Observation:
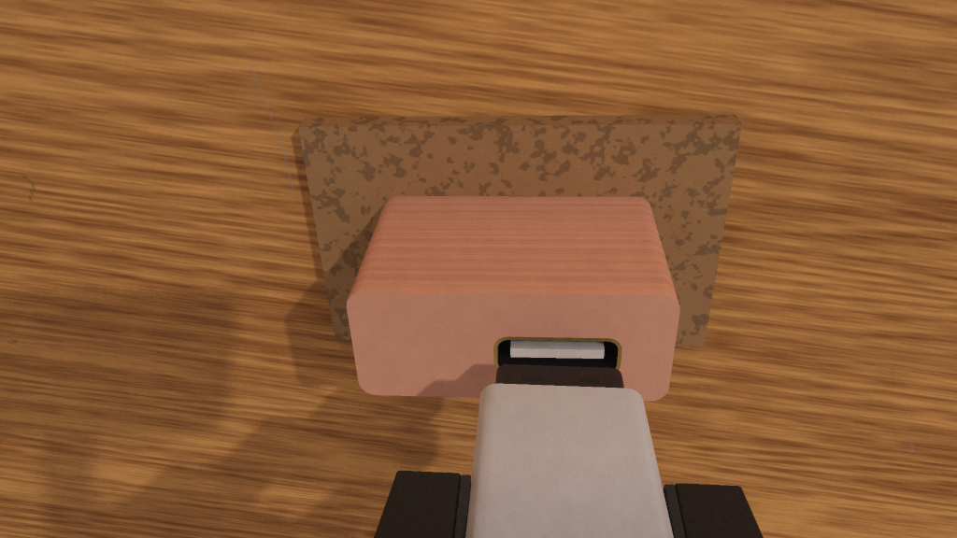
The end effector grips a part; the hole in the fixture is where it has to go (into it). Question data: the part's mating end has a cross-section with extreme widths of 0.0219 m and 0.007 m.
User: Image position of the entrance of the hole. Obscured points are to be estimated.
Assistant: (557, 356)

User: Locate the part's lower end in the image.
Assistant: (558, 381)

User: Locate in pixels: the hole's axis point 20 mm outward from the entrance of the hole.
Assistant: (560, 433)

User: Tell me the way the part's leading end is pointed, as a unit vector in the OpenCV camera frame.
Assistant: [0.07, -0.45, 0.89]

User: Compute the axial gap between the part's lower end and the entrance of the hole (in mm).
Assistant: 8.4

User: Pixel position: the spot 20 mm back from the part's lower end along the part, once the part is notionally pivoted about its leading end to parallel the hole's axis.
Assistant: (561, 468)

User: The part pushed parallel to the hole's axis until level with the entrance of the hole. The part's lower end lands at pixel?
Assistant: (557, 351)

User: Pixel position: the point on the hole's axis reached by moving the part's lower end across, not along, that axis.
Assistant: (558, 386)

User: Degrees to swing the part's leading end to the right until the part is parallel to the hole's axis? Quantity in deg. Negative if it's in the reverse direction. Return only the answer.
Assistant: 0

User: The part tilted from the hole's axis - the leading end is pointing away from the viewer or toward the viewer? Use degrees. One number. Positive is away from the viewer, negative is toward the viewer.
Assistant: +5

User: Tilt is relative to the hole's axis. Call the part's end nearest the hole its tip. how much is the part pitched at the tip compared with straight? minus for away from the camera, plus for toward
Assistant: -5°

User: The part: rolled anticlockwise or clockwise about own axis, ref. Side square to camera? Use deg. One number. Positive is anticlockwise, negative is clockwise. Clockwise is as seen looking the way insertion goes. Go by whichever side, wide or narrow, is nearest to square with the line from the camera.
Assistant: -5

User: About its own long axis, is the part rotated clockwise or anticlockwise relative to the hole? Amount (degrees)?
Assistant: 1 degree clockwise

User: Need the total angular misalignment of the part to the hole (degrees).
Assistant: 5
